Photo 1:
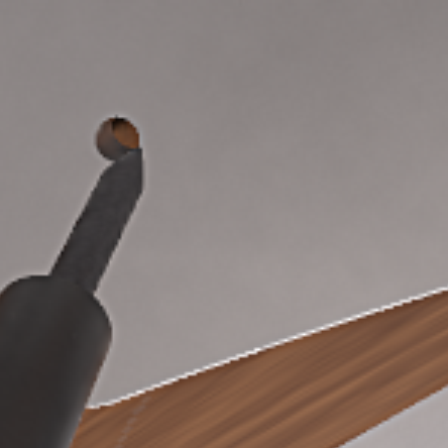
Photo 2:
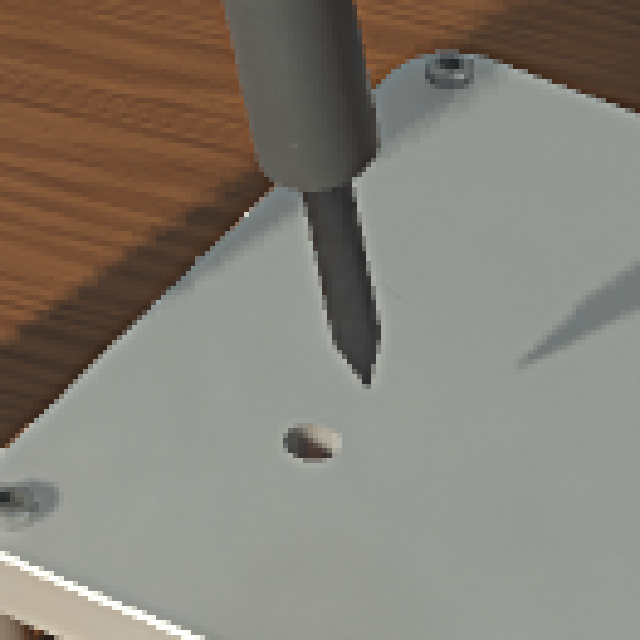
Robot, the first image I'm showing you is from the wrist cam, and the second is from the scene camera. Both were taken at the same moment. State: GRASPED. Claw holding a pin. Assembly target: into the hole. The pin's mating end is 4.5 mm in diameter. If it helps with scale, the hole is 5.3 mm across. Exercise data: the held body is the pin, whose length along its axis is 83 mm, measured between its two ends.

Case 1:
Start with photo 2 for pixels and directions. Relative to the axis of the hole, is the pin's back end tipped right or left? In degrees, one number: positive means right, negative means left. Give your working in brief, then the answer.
Tip at (367, 384)
30 mm back along its center line: (320, 154)
If it were straight, that would be at (390, 114)
The difference has a component of 66.6 px left
At about 11.46 px/mm, that's 66.6 / 11.46 = 5.8 mm
Its back end leans asin(5.8 / 30) = 11° that way, so its tip points right
Answer: -11
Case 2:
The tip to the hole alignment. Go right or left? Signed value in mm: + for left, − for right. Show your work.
Tip at (367, 384), hole at (312, 442)
Gap along the axis ≈ 9.9 mm
Pushed straight in, it lands at (359, 468)
Its miss has a component of 49.5 px right
Scale that way ≈ 10.8 px/mm
Offset = 49.5 / 10.8 = 4.6 mm
Answer: 4.6
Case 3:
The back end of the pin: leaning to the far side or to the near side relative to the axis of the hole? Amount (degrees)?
Near side, 10°
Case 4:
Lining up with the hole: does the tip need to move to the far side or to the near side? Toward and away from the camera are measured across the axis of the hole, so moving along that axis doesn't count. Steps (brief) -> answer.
Photo 2: tip at (367, 384), hole at (312, 442)
Photo 1: tip at (139, 149), hole at (117, 139)
Let g be the gap along the axis, d the offset away from photo 2's camera, and s the offset to the right in photo 2
s ≈ 4.6 mm
In photo 2 it looks 5.6 mm out along the axis: 0.78 g + 0.63 d = 5.6
In photo 1 it looks 2.3 mm across the axis (down is positive): -0.98 d - 0.19 s = 2.3
Solving: g = 9.8 mm, d = -3.2 mm
Answer: Far side
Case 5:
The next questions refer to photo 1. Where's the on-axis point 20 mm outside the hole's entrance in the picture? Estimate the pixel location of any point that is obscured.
(58, 188)
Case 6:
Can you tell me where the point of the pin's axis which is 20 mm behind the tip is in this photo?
(85, 254)
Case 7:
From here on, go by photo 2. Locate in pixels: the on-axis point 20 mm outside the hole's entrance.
(325, 269)
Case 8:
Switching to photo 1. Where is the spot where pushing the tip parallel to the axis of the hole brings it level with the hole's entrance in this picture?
(164, 128)
